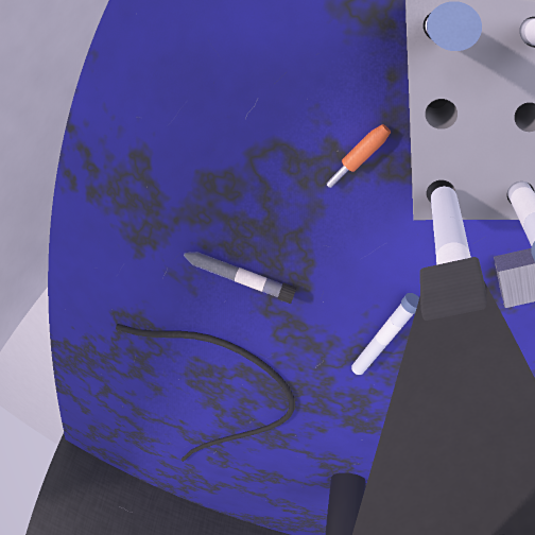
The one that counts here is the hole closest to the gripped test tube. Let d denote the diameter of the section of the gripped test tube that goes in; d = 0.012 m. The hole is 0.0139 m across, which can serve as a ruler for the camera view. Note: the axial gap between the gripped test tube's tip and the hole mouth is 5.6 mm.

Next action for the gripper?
Shift the gripped test tube 1 mm left. Then push it straight in.
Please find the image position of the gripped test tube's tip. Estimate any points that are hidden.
(443, 197)
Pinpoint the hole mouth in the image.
(441, 193)
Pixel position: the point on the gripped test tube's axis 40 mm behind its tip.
(451, 245)
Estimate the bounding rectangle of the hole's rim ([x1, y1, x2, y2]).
[426, 180, 455, 206]
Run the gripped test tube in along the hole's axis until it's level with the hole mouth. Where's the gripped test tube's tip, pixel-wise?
(443, 192)
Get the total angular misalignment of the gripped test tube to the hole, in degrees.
0°
